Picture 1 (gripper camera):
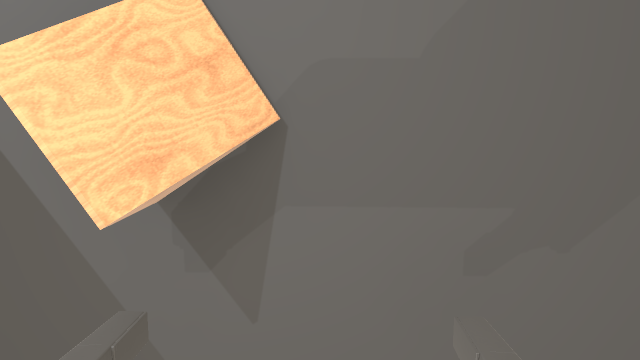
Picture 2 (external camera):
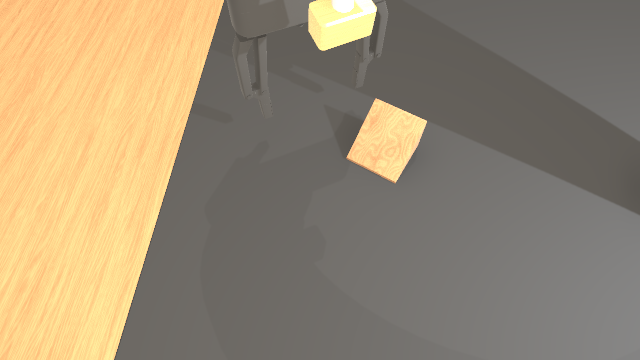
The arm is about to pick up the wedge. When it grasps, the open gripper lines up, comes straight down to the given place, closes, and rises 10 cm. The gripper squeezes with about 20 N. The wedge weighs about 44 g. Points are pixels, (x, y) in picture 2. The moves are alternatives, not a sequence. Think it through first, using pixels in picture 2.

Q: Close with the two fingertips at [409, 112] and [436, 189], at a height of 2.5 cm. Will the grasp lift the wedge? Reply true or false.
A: Way in: clear.
The fingers overlap it by 1.6 cm from their tips.
They meet a corner or a slope.
That's too steep for friction to hold.
Answer: false

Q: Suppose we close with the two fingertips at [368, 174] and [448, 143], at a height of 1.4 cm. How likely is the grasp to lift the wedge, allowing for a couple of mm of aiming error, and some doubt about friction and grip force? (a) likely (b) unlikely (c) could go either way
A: Way in: clear.
The fingers overlap it by 1.1 cm from their tips.
They meet a corner or a slope.
That's too steep for friction to hold.
Answer: b
